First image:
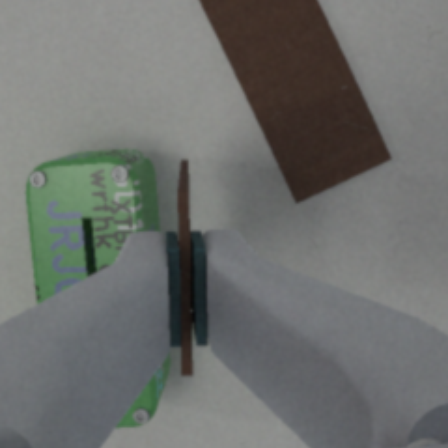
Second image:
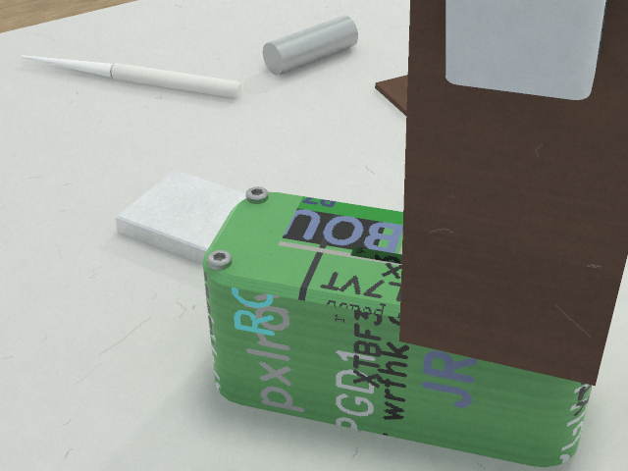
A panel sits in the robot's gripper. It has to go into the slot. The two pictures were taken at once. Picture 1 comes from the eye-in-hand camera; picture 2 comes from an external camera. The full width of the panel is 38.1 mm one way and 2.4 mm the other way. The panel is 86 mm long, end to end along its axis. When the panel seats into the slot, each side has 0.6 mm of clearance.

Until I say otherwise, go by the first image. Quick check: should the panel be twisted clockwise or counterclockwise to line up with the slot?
counterclockwise
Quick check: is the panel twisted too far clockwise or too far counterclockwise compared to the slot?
clockwise
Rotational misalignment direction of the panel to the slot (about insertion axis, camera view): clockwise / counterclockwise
clockwise
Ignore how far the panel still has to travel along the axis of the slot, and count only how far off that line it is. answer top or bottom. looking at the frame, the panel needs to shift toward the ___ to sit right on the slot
bottom
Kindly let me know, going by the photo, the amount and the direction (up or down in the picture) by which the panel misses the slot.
Up, 19.6 mm
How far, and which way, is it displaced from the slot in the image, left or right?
30.7 mm right
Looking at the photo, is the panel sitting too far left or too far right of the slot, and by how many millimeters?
Too far right, 30.7 mm
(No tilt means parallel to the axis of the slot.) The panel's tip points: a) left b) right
a
